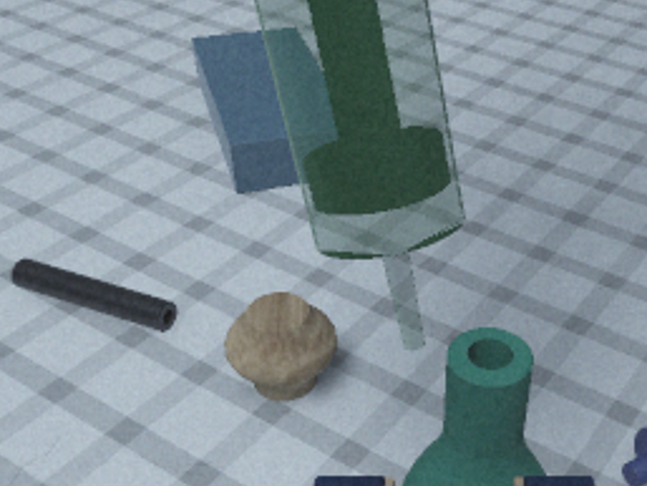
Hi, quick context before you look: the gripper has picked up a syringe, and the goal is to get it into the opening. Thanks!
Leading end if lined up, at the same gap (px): (490, 350)

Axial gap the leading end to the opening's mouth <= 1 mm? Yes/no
Yes
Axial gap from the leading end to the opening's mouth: 0.0006 m
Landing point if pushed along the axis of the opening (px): (414, 348)

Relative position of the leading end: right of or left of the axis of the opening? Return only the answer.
Left

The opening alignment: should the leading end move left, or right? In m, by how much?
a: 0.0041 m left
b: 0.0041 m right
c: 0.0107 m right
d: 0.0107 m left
c

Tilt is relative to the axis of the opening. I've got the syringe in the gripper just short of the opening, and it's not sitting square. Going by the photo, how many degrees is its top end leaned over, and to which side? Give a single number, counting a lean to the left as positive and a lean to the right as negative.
12°

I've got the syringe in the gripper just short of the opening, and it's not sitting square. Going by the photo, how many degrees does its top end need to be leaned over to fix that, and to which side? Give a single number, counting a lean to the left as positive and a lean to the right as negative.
-12°

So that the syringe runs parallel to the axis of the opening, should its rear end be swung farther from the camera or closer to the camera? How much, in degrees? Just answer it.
Closer, 15°
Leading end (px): (414, 345)
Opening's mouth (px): (490, 354)
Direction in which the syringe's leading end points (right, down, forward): [0.17, 0.90, 0.40]
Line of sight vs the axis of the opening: 47°
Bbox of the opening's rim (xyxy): [467, 338, 513, 369]
